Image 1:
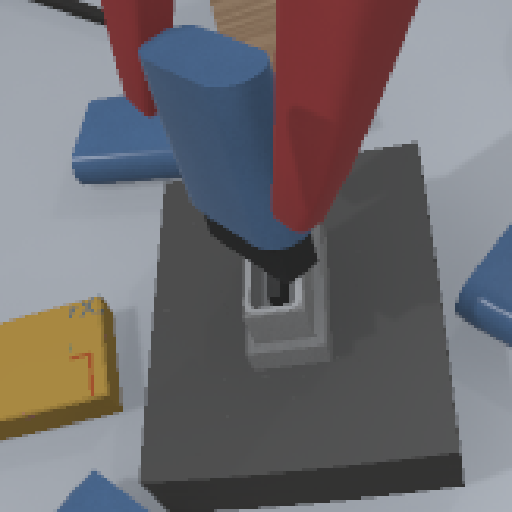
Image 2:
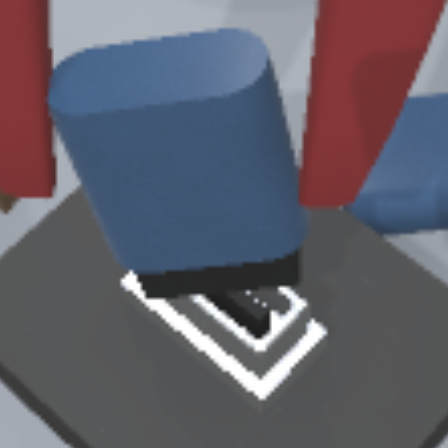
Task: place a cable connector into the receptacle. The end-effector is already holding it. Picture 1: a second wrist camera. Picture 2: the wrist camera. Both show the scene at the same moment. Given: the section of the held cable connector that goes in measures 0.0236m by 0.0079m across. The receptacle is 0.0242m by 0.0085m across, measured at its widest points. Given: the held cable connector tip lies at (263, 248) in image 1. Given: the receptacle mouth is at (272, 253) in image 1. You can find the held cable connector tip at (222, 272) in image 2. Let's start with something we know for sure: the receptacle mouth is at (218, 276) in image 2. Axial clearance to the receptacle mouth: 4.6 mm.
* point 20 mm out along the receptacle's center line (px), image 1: (245, 187)
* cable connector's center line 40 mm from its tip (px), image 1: (204, 65)
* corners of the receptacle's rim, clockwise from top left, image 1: (251, 207), (293, 201), (295, 303), (250, 309)
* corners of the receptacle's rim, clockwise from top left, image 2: (143, 249), (181, 213), (296, 304), (258, 342)
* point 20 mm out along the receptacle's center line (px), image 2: (211, 208)
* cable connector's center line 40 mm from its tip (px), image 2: (158, 82)
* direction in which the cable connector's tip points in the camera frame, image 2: [0.20, 0.62, 0.76]
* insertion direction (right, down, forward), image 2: [0.05, 0.52, 0.85]
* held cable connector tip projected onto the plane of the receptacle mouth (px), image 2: (224, 286)
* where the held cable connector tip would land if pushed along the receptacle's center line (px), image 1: (268, 261)
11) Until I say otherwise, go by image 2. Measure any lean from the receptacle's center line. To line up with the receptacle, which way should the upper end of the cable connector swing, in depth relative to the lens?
Toward the lens
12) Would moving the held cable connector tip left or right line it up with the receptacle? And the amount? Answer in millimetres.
left, 0.7 mm
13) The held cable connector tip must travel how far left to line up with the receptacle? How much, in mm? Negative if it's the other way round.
+0.7
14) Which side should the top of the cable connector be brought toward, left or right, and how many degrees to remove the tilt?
Right, 8°
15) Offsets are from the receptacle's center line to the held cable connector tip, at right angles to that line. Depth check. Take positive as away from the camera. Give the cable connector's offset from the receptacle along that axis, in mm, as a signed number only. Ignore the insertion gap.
-1.9
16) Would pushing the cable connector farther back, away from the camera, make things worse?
No
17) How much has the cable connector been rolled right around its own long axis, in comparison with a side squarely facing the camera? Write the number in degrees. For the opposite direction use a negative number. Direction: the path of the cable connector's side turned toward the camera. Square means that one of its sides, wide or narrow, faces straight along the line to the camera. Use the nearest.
-16
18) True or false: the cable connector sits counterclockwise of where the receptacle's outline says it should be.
True.
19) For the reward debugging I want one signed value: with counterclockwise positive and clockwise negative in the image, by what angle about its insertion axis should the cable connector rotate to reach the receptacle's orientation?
-43°
